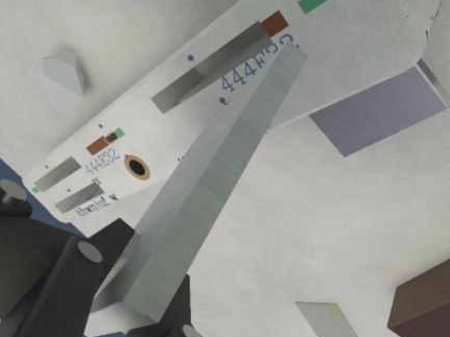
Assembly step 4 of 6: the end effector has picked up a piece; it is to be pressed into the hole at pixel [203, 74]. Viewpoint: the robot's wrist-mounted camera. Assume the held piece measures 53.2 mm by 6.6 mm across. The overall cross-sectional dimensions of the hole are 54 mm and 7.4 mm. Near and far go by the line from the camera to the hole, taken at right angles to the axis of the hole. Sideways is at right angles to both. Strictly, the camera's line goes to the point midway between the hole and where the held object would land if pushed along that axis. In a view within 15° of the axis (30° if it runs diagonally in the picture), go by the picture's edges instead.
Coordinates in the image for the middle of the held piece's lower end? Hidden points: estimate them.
(244, 101)
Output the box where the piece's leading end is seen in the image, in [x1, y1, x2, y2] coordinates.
[199, 38, 308, 145]
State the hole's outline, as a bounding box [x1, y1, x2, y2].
[150, 20, 273, 114]
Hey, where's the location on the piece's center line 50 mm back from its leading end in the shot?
(159, 234)
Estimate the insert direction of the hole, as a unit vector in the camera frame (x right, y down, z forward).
[0.47, -0.61, 0.64]
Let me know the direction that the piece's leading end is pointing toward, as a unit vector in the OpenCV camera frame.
[0.43, -0.72, 0.54]
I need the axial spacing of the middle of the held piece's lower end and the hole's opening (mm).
6 mm
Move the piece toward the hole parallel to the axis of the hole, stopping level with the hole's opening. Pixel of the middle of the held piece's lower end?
(252, 92)
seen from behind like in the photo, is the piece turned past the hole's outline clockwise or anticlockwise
anticlockwise
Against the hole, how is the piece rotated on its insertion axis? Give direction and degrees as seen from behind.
Anticlockwise 13°
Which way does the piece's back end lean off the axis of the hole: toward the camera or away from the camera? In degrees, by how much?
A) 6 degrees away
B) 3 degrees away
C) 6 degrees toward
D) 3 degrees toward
A
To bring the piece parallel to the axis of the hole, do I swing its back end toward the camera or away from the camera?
Toward
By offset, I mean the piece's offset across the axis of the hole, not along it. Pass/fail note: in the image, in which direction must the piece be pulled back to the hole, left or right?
Left
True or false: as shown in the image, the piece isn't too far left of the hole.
True
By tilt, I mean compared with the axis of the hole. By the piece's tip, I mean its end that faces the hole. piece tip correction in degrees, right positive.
6
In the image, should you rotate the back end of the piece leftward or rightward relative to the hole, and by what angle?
Leftward, 6°
